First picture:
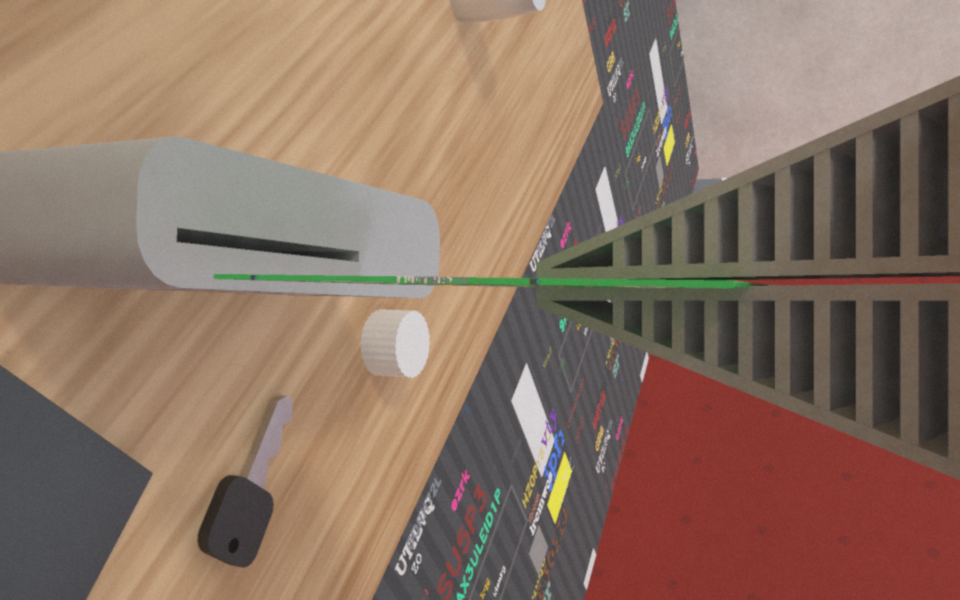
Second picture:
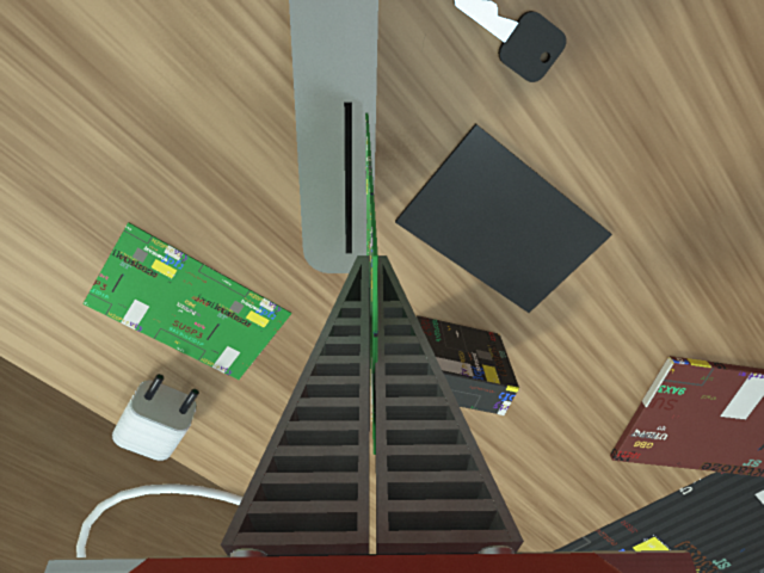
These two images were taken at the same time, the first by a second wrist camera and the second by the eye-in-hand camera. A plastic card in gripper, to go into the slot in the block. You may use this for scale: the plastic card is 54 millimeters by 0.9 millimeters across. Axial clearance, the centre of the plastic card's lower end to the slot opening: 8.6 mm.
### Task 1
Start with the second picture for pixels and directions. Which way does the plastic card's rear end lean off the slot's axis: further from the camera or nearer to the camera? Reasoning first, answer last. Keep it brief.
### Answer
Tip at [367, 193]
50 mm back along its center line: [371, 274]
If it were straight, that would be at [370, 268]
The difference has a component of 6.1 px further from the camera
At about 3.32 px/mm, that's 6.1 / 3.32 = 1.8 mm
Its rear end leans asin(1.8 / 50) = 2° that way, so its tip points nearer to the camera
Answer: Further

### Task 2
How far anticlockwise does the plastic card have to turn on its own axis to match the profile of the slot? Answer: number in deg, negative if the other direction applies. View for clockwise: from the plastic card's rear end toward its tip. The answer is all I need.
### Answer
-1

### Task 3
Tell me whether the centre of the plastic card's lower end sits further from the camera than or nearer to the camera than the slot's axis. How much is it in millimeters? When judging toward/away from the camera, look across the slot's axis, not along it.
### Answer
0.0 mm

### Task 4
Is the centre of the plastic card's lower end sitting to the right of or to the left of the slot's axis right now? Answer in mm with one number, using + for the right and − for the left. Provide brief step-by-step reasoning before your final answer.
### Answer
Tip at [367, 193], slot at [348, 183]
Gap along the axis ≈ 8.6 mm
Pushed straight in, it lands at [367, 184]
Its miss has a component of 18.7 px to the right
Scale that way ≈ 2.86 px/mm
Offset = 18.7 / 2.86 = 6.5 mm
Answer: 6.5

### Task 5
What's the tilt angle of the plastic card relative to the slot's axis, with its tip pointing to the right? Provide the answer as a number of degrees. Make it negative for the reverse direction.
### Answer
0

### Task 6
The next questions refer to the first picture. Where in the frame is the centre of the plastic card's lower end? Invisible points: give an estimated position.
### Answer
[315, 279]

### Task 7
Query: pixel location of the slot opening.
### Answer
[281, 247]

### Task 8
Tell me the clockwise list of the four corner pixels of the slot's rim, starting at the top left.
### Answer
[176, 227], [359, 251], [358, 262], [176, 242]

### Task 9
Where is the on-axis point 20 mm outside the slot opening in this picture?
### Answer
[364, 246]

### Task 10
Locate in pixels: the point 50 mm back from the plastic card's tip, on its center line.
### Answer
[547, 283]

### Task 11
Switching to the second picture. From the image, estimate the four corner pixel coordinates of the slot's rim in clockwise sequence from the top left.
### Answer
[344, 102], [351, 102], [352, 253], [345, 253]

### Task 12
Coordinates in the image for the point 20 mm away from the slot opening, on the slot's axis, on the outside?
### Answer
[347, 207]

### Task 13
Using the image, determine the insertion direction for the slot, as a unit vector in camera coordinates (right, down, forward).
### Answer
[-0.04, -0.53, 0.85]

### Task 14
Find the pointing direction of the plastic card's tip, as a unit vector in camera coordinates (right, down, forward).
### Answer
[-0.04, -0.56, 0.83]

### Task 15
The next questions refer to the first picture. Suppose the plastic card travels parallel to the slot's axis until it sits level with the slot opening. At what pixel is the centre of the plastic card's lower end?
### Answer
[280, 279]

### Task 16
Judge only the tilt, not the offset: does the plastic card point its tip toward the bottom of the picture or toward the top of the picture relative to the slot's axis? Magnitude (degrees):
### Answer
0°
